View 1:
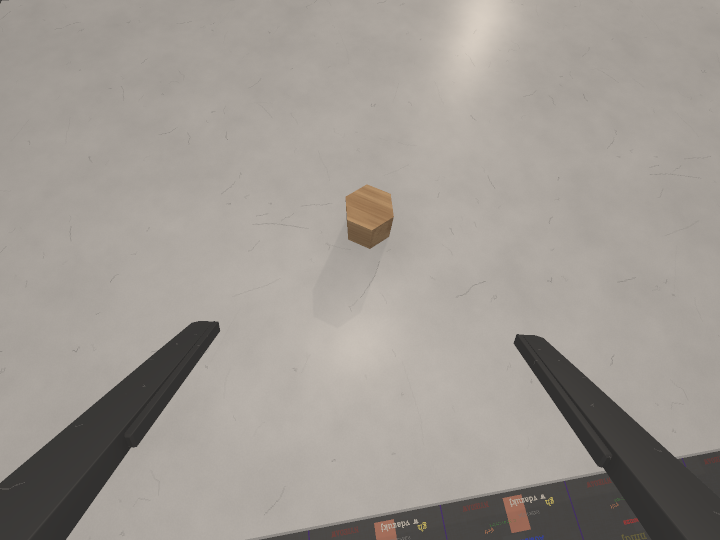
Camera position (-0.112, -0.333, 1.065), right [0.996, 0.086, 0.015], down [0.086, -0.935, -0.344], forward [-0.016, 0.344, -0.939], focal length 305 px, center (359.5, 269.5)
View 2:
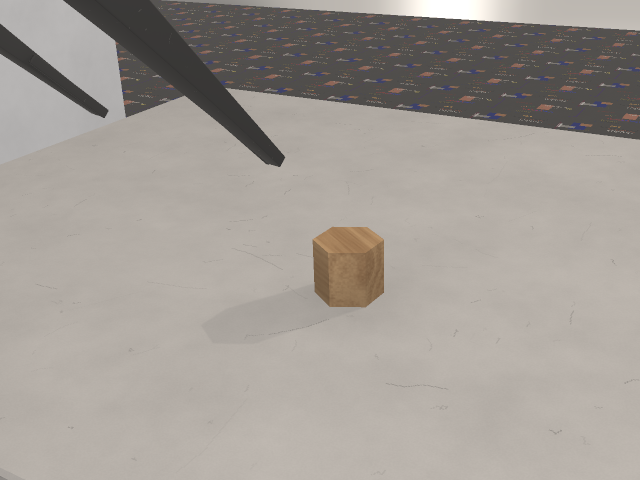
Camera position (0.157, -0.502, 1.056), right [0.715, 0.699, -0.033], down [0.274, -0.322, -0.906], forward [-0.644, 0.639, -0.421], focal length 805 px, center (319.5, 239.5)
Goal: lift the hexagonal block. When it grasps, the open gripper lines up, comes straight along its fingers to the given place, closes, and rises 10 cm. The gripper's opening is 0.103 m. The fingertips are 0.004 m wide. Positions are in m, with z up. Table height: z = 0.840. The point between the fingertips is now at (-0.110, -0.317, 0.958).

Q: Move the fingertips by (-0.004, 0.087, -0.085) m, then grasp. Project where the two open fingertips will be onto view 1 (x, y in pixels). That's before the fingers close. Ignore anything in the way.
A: (293, 223) and (438, 229)

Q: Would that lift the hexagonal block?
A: No
